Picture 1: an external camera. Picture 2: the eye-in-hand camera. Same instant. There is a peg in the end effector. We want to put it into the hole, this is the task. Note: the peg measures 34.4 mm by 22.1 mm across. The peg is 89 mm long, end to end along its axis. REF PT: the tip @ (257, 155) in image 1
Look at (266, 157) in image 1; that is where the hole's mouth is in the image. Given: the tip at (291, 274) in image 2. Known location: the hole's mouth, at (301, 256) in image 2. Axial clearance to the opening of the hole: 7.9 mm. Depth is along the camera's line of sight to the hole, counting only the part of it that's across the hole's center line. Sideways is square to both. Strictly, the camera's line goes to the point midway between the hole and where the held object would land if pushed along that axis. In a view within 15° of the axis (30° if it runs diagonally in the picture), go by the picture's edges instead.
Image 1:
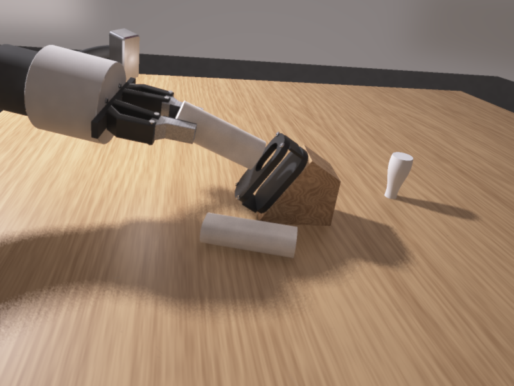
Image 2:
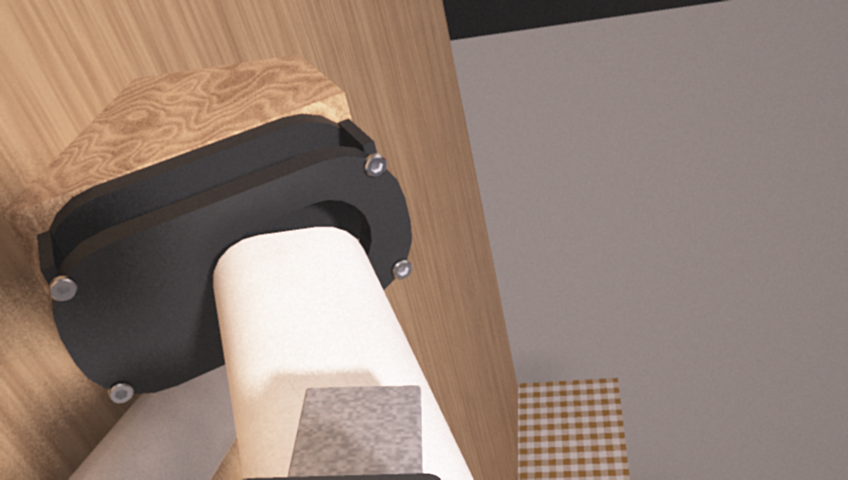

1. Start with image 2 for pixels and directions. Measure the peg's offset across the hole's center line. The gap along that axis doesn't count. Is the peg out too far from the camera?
No
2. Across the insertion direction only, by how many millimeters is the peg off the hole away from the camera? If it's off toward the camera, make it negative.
-2 mm
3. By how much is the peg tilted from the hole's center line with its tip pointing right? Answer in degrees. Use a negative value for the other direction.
7.9
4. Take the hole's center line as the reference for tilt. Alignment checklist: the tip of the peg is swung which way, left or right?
right
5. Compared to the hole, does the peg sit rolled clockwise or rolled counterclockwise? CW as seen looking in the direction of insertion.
clockwise
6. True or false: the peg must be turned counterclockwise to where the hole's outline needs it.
True
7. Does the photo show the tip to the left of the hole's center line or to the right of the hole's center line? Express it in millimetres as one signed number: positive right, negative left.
-4
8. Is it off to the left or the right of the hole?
left
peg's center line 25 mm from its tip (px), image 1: (235, 145)
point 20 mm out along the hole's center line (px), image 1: (250, 146)
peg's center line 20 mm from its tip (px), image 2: (307, 325)
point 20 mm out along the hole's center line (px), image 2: (329, 297)
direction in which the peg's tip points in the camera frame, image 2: [-0.30, -0.49, 0.82]
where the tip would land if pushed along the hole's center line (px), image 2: (281, 258)
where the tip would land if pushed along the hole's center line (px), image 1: (263, 159)
